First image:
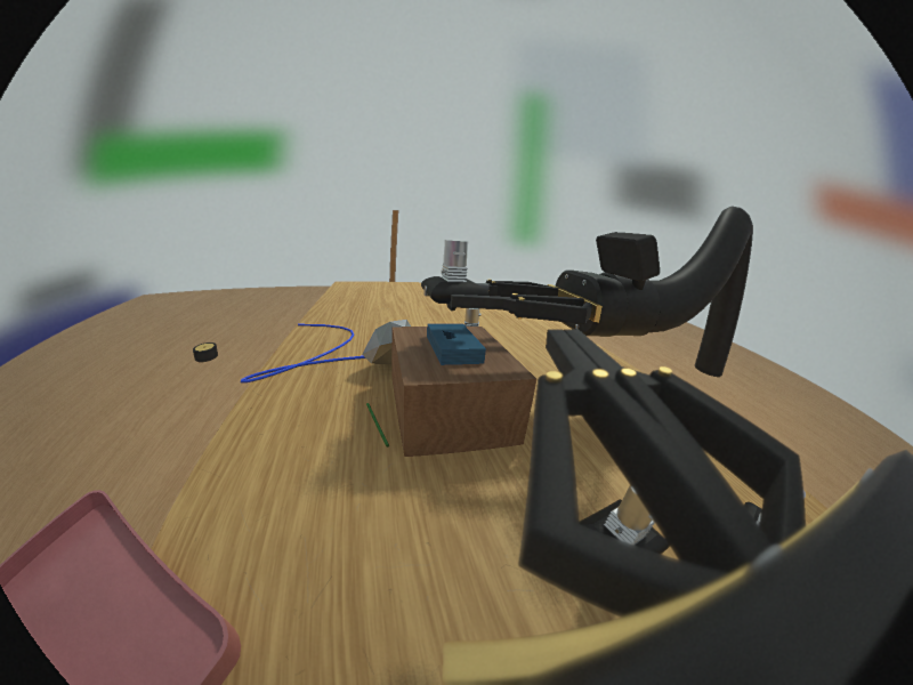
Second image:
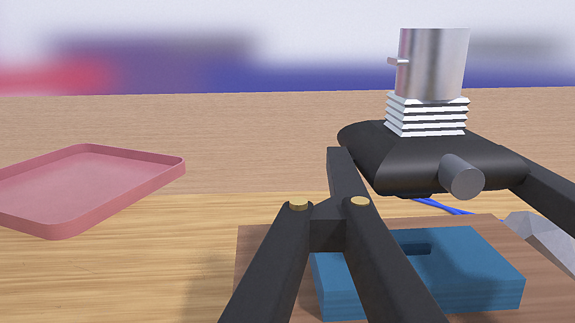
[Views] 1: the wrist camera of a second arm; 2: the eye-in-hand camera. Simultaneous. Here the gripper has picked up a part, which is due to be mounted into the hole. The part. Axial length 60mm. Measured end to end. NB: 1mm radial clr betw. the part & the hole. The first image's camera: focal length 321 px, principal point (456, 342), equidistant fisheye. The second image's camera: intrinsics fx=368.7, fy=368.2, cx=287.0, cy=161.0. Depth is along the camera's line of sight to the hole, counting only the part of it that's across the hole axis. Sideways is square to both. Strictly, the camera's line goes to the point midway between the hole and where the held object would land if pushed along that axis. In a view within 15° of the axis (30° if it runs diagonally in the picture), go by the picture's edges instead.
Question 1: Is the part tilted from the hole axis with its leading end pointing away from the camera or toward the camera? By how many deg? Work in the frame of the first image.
0 degrees
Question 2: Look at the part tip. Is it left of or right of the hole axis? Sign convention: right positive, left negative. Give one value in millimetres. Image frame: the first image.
0.3
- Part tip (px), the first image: (451, 308)
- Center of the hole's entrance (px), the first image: (449, 334)
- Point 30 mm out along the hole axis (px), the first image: (451, 302)
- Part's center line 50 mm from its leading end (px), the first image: (455, 252)
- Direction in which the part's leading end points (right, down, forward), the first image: [-0.07, 0.94, 0.33]
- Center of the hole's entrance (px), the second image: (405, 248)
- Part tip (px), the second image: (413, 196)
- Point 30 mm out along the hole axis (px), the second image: (414, 180)
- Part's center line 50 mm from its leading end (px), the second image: (430, 61)
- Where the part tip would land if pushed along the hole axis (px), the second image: (407, 248)
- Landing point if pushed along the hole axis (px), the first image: (449, 334)
